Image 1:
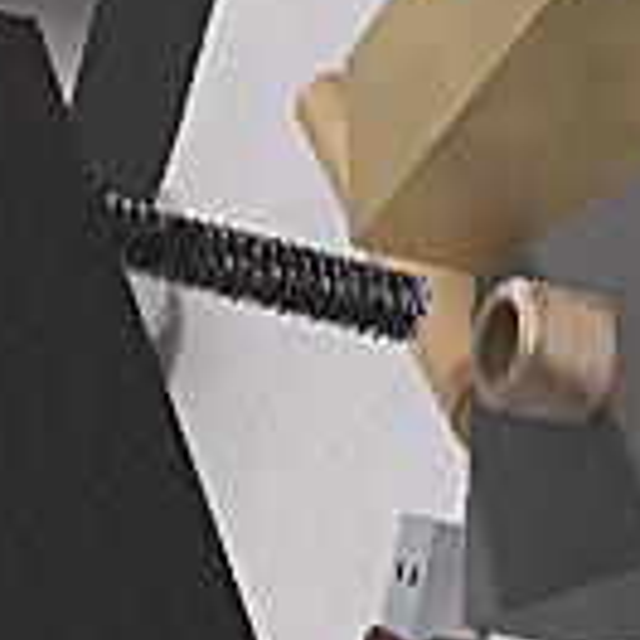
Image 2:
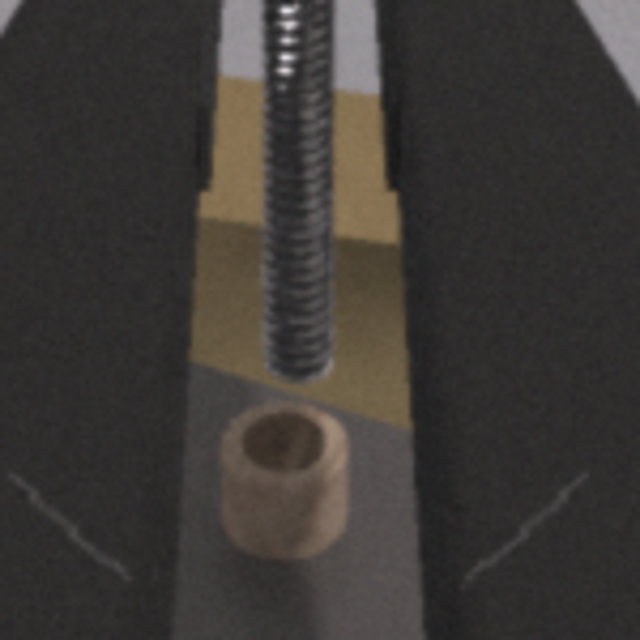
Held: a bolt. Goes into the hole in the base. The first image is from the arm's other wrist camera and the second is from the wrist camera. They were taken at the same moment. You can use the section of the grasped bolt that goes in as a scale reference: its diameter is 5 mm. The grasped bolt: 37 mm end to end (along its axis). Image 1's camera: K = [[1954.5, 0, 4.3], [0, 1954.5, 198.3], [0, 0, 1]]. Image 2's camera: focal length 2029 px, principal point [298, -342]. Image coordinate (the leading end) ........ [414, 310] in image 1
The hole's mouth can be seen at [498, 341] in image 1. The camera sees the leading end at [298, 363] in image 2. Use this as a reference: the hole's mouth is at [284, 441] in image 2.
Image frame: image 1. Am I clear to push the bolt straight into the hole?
Not yet. Swing the bolt's tail end 2.1° towards the camera, pivoting on its leading end. Shift the bolt 0.8 mm down in the image and 0.6 mm away from the camera. Then slide it straight in.
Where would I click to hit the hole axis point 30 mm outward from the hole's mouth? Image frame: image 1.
[75, 249]
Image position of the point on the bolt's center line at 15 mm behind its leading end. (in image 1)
[201, 256]
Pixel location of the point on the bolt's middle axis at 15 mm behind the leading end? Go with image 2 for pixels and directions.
[298, 173]
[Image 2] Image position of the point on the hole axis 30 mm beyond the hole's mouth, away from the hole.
[283, 71]
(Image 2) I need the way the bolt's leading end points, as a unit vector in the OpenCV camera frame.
[0.00, 0.95, 0.30]
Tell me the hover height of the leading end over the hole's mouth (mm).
6.6 mm
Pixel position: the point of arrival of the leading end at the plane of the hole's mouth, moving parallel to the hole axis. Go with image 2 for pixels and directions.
[298, 440]
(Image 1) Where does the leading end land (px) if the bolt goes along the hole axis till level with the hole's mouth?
[504, 330]
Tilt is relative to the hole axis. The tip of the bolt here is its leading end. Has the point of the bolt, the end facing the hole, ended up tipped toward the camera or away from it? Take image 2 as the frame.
Toward the camera
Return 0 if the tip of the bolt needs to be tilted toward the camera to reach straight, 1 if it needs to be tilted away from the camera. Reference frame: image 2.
1
